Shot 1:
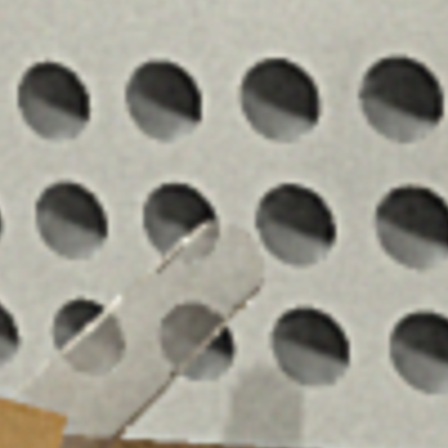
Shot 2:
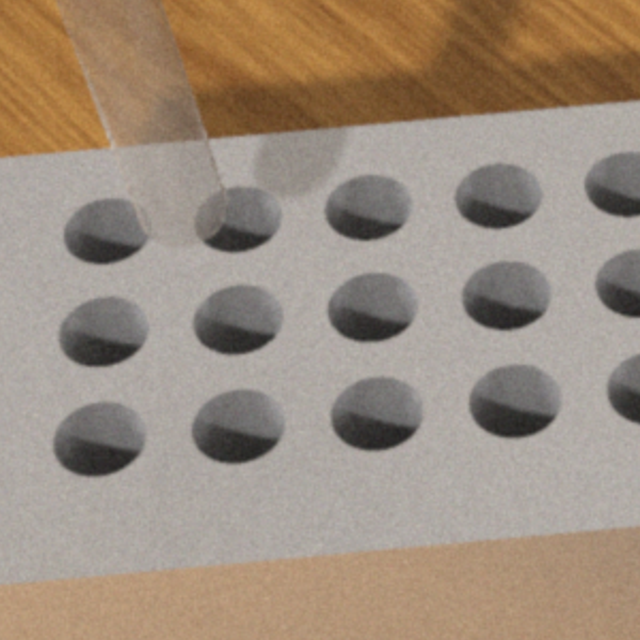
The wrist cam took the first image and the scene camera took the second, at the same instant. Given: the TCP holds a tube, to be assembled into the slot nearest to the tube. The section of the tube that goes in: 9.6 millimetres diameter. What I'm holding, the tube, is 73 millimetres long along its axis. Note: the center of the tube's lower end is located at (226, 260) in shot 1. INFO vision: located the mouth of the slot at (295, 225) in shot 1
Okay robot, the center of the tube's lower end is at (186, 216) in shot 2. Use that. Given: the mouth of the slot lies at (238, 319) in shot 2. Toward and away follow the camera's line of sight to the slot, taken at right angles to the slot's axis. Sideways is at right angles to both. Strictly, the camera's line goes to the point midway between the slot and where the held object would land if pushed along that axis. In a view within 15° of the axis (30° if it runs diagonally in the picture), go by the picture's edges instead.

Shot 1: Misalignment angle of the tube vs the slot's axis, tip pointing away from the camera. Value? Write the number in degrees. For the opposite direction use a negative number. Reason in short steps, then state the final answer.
If it were straight, the tube would be seen about 33° from end-on
It's seen about 31° from end-on
Its back end leans 33 - 31 = 2° nearer to the camera, so its tip points further from the camera
So: 2
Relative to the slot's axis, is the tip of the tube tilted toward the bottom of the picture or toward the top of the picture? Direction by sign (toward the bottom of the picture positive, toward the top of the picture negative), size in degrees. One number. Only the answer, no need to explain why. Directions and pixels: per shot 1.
-3
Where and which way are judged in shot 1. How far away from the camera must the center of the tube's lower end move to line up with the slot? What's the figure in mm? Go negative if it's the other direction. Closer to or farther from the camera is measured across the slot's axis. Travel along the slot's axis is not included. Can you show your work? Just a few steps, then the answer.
Shot 1: tip at (226, 260), slot at (295, 225)
Shot 2: tip at (186, 216), slot at (238, 319)
Let g be the gap along the axis, d the offset away from shot 1's camera, and s the offset downward in shot 1
s ≈ -1.8 mm
In shot 1 it looks 8.0 mm out along the axis: 0.52 g + 0.85 d + 0.01 s = 8.0
In shot 2 it looks -2.8 mm across the axis (right is positive): 0.9 d - 0.43 s = -2.8
Solving: g = 21.9 mm, d = -4.0 mm
So: 4.0
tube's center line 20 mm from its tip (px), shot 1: (151, 334)
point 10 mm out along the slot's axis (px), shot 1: (259, 254)
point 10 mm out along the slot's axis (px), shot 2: (224, 262)
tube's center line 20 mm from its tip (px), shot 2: (138, 82)
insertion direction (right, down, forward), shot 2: [0.04, 0.59, 0.81]
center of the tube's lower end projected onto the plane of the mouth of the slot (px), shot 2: (219, 346)
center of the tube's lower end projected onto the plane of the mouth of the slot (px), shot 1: (308, 195)
